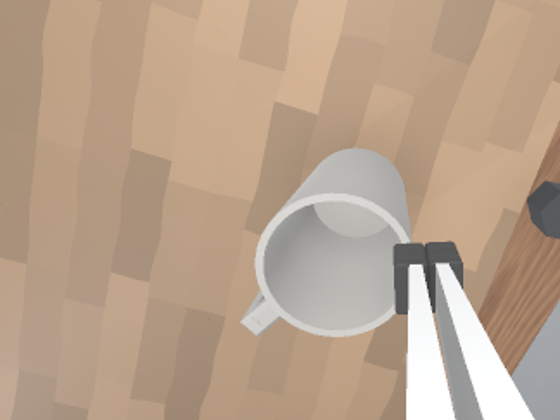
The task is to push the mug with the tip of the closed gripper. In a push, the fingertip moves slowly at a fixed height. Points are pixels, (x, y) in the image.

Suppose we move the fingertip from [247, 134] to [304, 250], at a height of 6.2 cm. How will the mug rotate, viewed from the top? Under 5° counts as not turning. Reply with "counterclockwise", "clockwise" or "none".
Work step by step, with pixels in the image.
In the image, it goes mostly down.
The center of mass is at [342, 225]. Projected to the push's height, it's at [338, 237].
The push's line passes left of the center of mass.
Pushing down, left of the center of mass, turns it counterclockwise.
Answer: counterclockwise
